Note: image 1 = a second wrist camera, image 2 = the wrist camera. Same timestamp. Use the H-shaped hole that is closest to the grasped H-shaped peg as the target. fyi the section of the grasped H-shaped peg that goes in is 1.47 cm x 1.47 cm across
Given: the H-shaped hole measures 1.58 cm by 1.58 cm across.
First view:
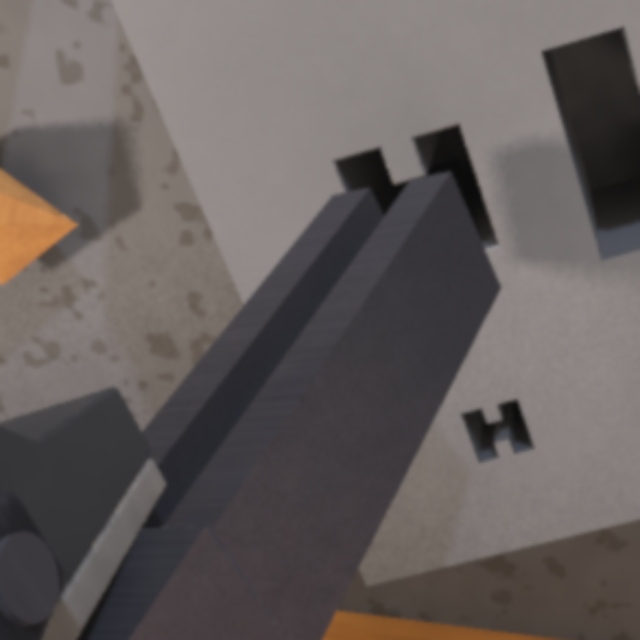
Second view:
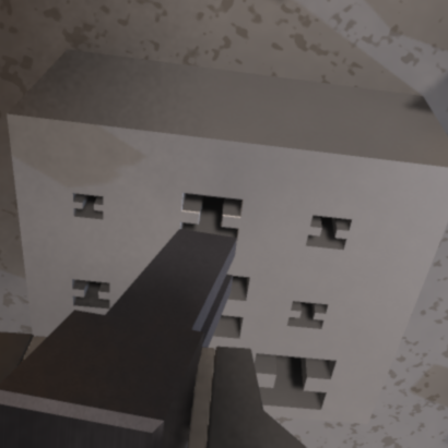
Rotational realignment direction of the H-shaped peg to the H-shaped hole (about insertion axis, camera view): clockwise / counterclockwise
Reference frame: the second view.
clockwise

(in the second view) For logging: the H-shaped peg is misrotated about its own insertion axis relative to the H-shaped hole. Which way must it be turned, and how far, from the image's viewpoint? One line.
clockwise 2 degrees

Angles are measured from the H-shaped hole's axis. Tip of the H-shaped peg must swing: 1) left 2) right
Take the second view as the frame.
1

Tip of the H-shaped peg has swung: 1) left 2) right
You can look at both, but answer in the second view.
2

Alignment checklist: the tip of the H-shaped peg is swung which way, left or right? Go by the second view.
right

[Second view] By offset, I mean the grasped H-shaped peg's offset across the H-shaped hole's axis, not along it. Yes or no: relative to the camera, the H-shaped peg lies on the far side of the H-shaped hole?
Yes

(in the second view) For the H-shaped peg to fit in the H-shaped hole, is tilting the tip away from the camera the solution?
No

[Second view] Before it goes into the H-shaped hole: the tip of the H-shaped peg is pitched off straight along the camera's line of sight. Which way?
Away from the lens
